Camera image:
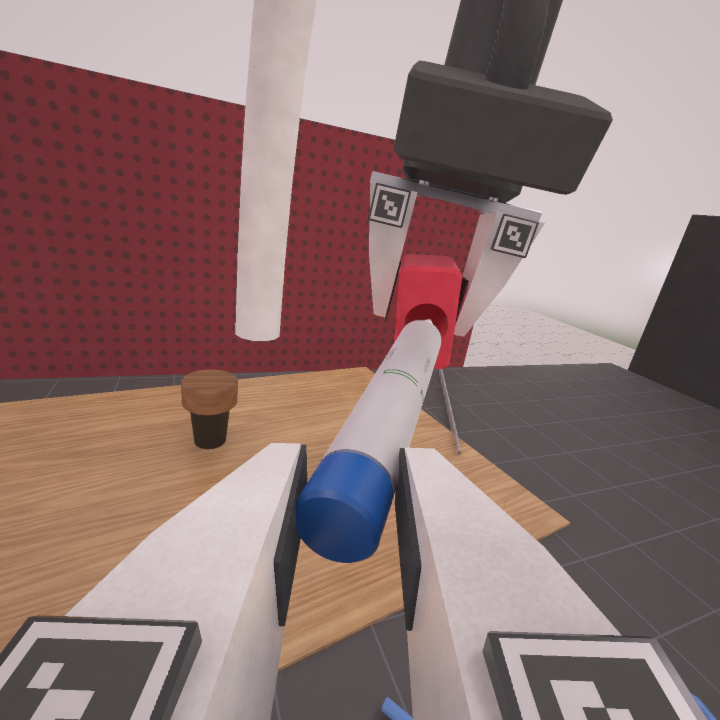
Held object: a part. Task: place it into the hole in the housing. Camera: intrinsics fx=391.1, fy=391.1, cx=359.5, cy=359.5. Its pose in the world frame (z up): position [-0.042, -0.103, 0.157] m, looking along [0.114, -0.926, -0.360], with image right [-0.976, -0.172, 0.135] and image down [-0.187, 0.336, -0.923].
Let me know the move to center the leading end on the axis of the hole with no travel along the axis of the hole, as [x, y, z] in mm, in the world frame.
[0.9, -0.1, -3.1]

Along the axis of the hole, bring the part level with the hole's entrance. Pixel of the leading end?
(428, 319)

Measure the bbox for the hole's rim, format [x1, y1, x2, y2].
[403, 303, 448, 345]

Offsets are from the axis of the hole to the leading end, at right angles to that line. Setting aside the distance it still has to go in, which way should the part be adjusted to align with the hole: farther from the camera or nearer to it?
Farther

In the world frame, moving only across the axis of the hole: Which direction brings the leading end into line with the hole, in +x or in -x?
+x

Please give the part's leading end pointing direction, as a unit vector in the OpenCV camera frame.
[0.29, -0.38, 0.88]

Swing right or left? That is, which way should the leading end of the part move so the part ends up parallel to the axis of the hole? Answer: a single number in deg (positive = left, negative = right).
9.9

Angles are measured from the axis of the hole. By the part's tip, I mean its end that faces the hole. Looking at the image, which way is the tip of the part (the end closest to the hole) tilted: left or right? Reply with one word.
right

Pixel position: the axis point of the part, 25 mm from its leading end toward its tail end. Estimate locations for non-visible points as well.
(421, 337)

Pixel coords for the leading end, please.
(429, 320)

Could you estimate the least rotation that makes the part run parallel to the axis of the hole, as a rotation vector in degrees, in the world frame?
[0, 1, 10]

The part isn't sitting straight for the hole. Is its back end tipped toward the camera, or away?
Toward

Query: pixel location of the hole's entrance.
(425, 324)
